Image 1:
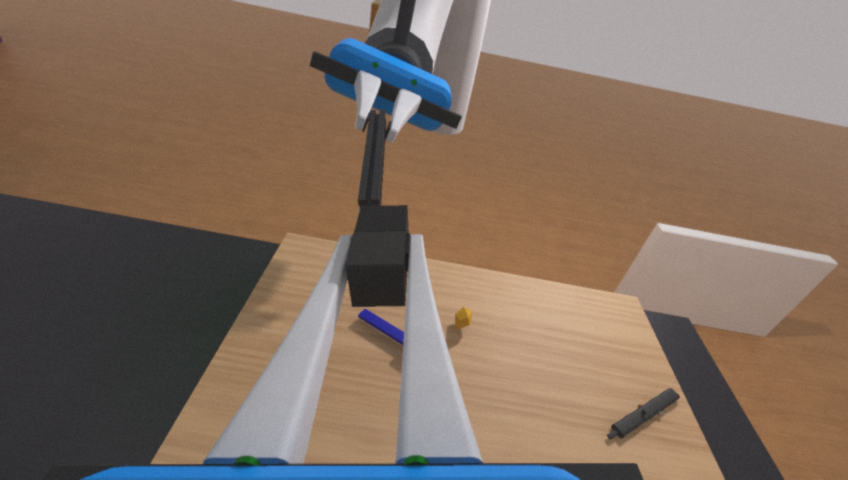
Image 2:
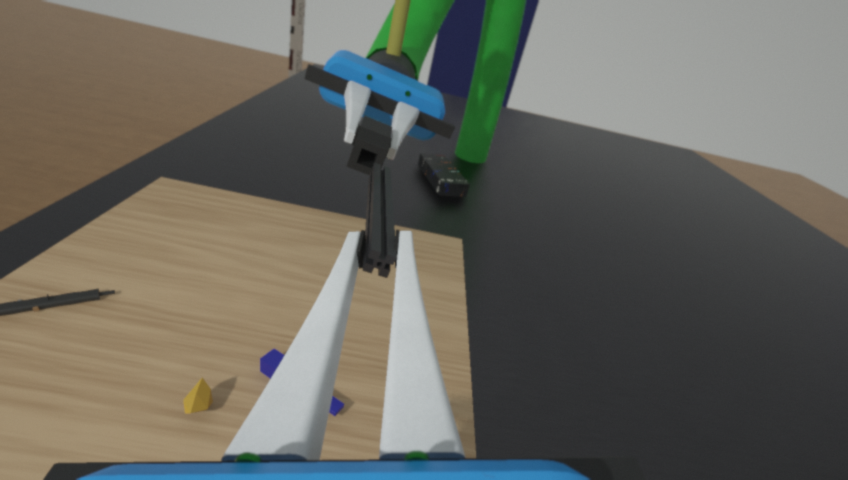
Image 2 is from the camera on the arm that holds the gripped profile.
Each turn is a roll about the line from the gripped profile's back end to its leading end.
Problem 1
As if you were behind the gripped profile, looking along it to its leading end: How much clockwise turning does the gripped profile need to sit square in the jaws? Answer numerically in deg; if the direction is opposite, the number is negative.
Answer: -25
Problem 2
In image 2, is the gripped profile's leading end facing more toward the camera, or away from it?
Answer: Away
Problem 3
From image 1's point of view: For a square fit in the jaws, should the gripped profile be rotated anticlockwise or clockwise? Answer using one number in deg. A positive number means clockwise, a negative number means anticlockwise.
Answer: 25
